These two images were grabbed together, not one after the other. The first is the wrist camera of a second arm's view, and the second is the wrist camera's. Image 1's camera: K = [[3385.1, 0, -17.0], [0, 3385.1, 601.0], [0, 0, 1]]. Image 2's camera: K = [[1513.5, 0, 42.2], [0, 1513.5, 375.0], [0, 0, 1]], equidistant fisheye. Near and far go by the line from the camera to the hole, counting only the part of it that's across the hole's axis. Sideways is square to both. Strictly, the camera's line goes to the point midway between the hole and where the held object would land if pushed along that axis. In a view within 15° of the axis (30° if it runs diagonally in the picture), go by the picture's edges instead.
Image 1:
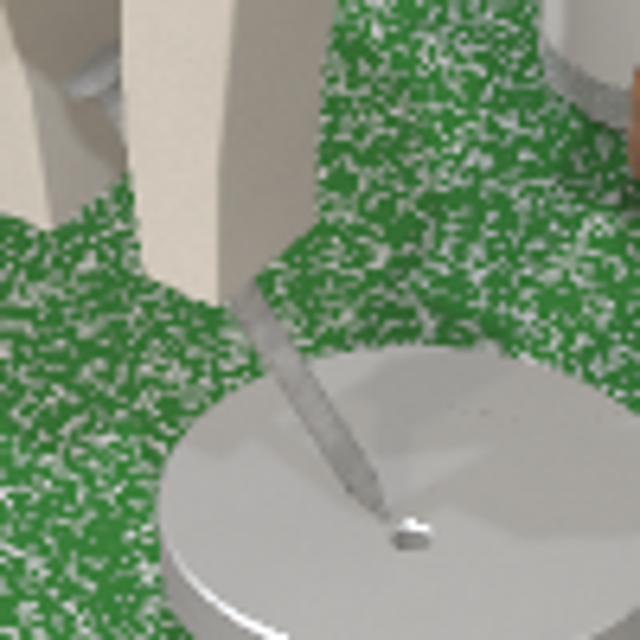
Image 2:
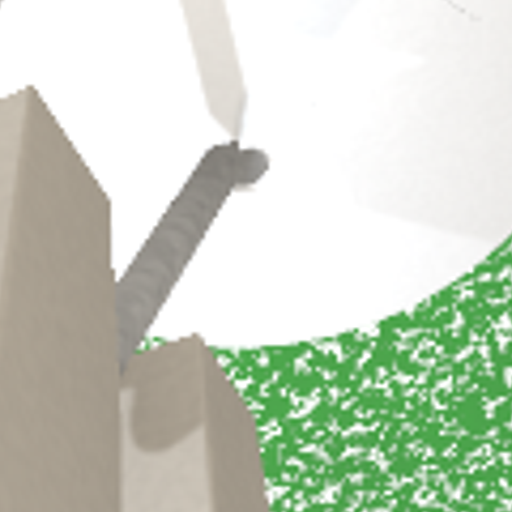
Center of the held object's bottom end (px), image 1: [386, 520]
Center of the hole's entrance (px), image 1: [411, 537]
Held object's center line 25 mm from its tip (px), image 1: [263, 327]
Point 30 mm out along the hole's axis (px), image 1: [419, 280]
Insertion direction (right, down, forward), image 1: [0.05, 0.77, 0.63]
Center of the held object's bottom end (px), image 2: [236, 143]
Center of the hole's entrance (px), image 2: [248, 170]
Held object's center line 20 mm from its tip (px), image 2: [176, 237]
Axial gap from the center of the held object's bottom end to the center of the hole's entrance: 0.3 mm
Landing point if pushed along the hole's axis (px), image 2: [235, 141]
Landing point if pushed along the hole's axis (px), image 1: [386, 522]
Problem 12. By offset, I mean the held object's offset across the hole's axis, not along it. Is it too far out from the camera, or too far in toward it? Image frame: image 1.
Too far out from the camera, 2.1 mm.
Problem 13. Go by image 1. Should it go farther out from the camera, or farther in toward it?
Farther in toward the camera, 2.1 mm.
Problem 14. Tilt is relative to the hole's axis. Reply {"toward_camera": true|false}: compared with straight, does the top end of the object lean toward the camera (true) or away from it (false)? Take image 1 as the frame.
{"toward_camera": false}
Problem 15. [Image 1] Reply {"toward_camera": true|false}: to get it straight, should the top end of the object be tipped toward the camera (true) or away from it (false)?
{"toward_camera": true}
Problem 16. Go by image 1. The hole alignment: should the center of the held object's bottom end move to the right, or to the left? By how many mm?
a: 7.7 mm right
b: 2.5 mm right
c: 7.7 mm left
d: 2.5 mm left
b
